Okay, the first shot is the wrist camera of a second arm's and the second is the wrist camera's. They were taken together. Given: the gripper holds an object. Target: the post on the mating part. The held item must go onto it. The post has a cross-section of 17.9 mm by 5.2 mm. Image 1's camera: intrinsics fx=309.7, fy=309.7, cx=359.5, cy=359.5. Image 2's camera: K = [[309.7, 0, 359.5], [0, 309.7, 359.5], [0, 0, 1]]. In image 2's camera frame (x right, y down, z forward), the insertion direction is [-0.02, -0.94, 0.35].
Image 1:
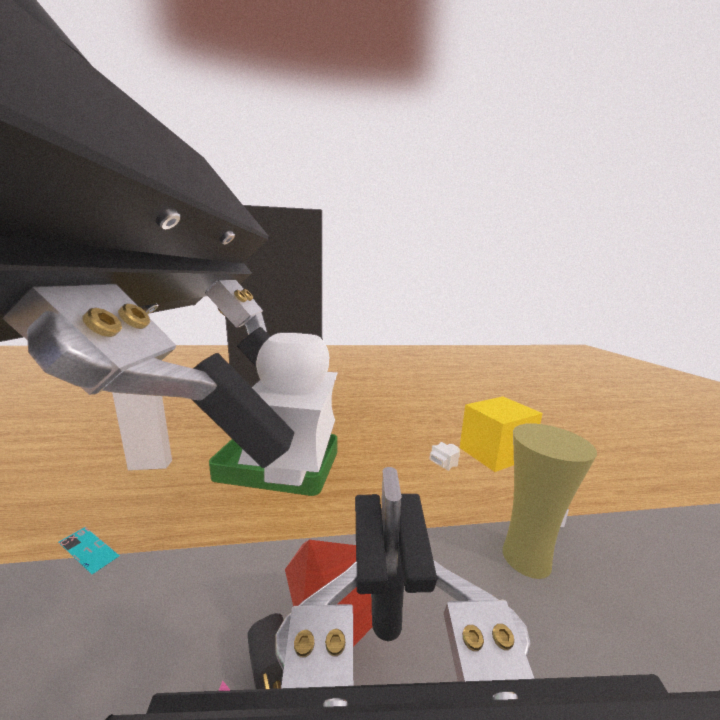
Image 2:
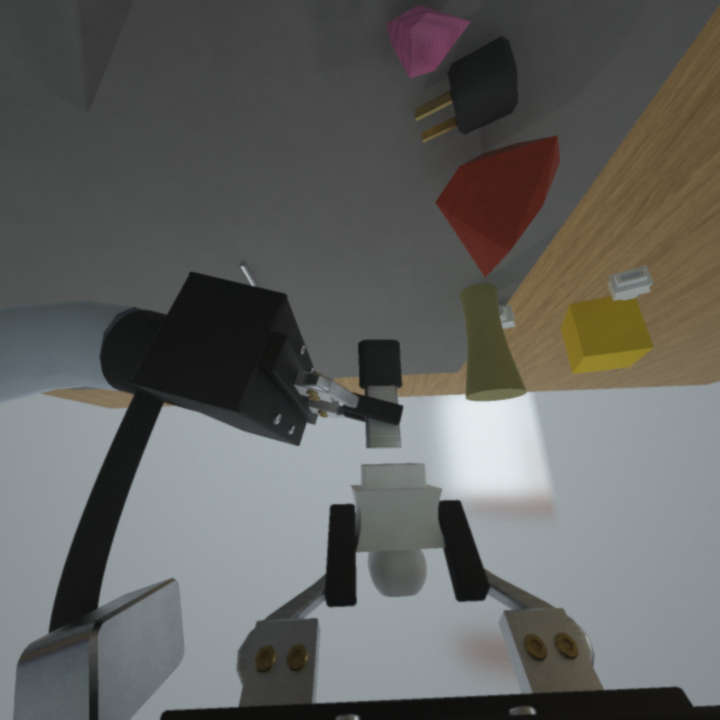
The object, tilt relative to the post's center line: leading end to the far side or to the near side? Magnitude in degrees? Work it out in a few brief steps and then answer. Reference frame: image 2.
Leading end at (391,463)
30 mm back along its center line: (395,550)
If it were straight, that would be at (396,551)
The difference has a component of 1.2 px to the far side
At about 0.64 px/mm, that's 1.2 / 0.64 = 1.9 mm
Its tail end leans asin(1.9 / 30) = 4° that way, so its leading end points to the near side
Answer: 4° to the near side
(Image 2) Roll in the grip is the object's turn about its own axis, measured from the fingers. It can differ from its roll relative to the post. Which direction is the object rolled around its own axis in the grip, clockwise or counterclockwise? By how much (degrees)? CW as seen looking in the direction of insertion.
6° clockwise
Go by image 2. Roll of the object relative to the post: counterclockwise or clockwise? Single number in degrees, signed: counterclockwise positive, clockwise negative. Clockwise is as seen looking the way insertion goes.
-3
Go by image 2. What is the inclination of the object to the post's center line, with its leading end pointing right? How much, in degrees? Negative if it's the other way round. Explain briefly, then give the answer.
Leading end at (391,463)
30 mm back along its center line: (395,550)
If it were straight, that would be at (396,551)
The difference has a component of 0.9 px left
At about 2.76 px/mm, that's 0.9 / 2.76 = 0.3 mm
Its tail end leans asin(0.3 / 30) = 1° that way, so its leading end points right
Answer: 1
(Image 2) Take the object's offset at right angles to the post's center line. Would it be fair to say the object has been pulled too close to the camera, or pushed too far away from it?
pulled
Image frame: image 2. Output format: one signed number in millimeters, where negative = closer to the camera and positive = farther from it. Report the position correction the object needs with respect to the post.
33.0
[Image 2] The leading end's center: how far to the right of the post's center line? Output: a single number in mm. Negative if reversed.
3.3
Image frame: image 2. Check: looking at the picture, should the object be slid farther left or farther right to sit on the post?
Farther left
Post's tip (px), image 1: (391,482)
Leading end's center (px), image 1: (293,461)
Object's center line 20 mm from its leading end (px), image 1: (294,406)
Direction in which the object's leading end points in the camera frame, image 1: [-0.07, 0.96, 0.27]
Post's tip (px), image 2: (383,448)
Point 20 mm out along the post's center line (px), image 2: (385,490)
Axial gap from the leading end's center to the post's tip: 8.7 mm
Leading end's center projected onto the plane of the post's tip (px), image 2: (390,441)
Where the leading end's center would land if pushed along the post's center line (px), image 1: (294,483)
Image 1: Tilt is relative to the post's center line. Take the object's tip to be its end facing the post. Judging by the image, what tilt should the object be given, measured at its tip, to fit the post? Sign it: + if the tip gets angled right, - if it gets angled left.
3°
